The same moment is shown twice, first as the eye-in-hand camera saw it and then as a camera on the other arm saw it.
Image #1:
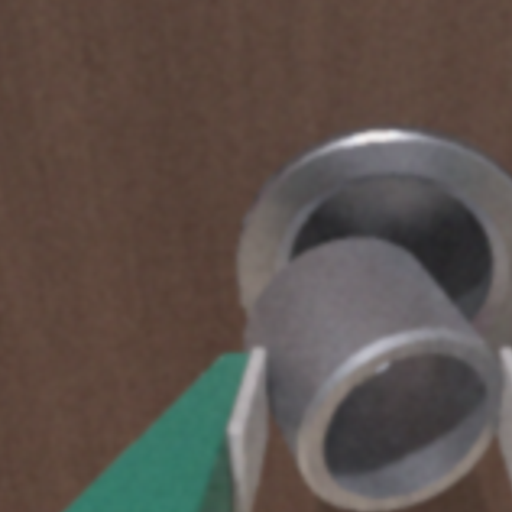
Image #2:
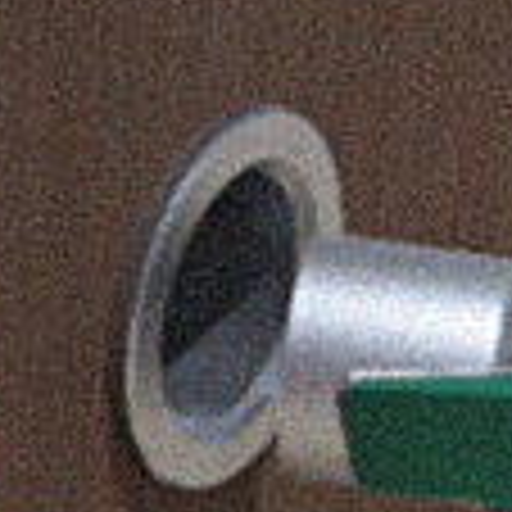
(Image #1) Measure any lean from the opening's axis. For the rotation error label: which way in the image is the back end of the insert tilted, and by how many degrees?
Right, 21°

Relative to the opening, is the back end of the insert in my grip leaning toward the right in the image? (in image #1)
Yes

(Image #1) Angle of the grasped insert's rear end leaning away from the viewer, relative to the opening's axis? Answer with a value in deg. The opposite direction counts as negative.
+1

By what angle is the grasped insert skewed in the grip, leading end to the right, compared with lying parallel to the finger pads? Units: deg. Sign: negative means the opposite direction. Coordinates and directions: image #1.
-21

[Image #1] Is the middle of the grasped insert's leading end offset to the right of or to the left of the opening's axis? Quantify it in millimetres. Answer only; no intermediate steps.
Left, 6 mm
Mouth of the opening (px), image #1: [391, 278]
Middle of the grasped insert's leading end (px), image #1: [341, 326]
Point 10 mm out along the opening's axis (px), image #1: [393, 323]
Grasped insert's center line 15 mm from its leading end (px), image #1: [390, 402]
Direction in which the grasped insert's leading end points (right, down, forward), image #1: [-0.36, -0.53, 0.76]
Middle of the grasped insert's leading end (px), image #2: [301, 353]
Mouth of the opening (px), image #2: [242, 303]
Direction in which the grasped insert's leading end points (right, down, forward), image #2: [-0.99, -0.15, 0.05]
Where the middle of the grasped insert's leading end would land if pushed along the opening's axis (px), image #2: [208, 323]
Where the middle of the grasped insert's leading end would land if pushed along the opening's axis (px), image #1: [342, 279]

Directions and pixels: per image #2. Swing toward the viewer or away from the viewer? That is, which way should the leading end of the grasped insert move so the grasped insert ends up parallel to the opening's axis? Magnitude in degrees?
Away, 19°
